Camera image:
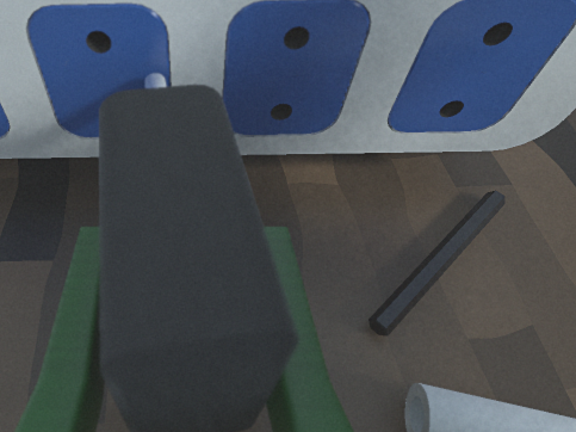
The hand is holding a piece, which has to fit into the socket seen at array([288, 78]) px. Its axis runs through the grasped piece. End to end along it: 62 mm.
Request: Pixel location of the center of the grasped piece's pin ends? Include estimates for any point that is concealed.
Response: (157, 115)
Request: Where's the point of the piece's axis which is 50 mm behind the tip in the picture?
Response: (188, 325)
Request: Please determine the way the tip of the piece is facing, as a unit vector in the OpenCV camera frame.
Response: [-0.14, -0.75, 0.64]
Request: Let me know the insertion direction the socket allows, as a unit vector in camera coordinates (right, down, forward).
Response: [0.00, -0.78, 0.62]
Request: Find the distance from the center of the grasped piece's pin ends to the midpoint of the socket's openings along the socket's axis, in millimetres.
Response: 2 mm
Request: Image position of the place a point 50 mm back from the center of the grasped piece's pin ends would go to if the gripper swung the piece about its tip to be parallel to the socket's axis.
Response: (144, 332)
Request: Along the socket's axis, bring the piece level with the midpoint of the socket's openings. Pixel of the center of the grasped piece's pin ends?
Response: (157, 110)
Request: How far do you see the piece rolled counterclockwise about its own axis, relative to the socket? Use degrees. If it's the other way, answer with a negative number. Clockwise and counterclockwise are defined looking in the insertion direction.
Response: -1
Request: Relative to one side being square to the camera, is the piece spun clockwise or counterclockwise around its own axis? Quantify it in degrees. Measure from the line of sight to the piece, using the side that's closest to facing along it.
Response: clockwise, 4 degrees
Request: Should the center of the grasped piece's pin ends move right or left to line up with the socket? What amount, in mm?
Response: right, 30 mm
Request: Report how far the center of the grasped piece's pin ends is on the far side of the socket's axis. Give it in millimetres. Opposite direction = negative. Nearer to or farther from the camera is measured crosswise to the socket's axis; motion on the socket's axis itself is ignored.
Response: 5
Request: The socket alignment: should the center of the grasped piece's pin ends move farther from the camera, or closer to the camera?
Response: closer
